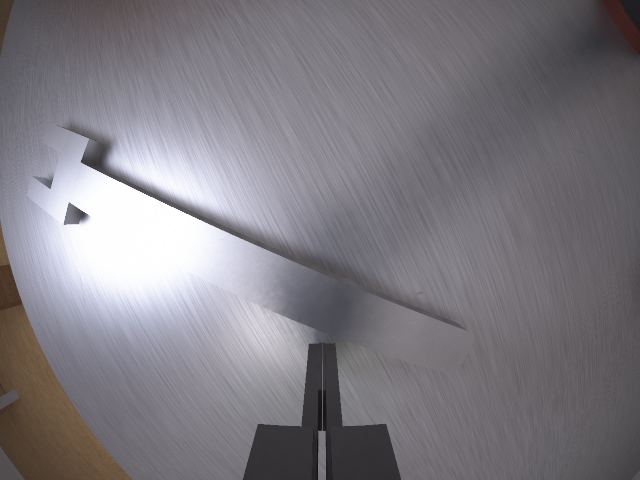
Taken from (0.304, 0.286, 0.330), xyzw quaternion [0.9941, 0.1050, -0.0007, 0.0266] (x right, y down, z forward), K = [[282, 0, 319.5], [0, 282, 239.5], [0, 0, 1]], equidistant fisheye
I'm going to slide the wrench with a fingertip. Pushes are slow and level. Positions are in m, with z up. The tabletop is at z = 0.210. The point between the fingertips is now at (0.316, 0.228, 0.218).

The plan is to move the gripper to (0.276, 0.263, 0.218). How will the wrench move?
It slides, and turns counterclockwise by about 10° (seen from above).

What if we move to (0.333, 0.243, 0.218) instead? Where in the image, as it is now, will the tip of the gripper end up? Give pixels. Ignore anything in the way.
(368, 338)
